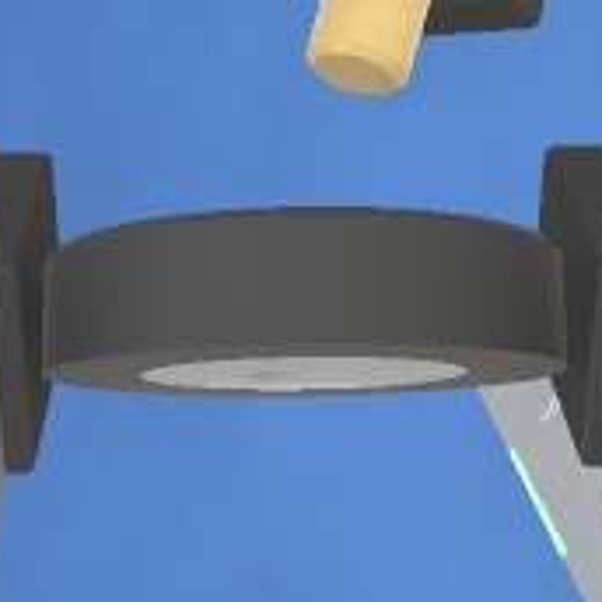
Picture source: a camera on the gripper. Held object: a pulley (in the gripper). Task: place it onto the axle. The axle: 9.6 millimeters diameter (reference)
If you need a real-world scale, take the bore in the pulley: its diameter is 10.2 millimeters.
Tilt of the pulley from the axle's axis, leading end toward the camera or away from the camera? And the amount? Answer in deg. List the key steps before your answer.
If it were straight, the pulley would be seen about 73° from end-on
It's seen about 80° from end-on
Its rear end leans 80 - 73 = 7° away from the camera, so its leading end points toward the camera
=> Toward, 7°
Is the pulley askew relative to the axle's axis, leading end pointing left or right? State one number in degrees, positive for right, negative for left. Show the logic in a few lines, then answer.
Leading end at x=300, y=259
10 mm back along its center line: x=303, y=371
If it were straight, that would be at x=270, y=364
The difference has a component of 33.6 px right
At about 11.44 px/mm, that's 33.6 / 11.44 = 2.9 mm
Its rear end leans asin(2.9 / 10) = 17° that way, so its leading end points left
=> -17
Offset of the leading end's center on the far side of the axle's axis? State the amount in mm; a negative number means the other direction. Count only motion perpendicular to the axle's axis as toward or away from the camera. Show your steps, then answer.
Leading end at x=300, y=259, axle at x=354, y=74
Gap along the axis ≈ 16.9 mm
Pushed straight on, it lands at x=349, y=92
Its miss has a component of 18.1 px away from the camera
Scale that way ≈ 4.47 px/mm
Offset = 18.1 / 4.47 = 4.0 mm
=> 4.0
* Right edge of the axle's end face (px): x=395, y=86
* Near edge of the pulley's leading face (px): x=326, y=204
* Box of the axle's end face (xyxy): [312, 53, 396, 95]
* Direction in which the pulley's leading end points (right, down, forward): [-0.01, -0.98, 0.21]
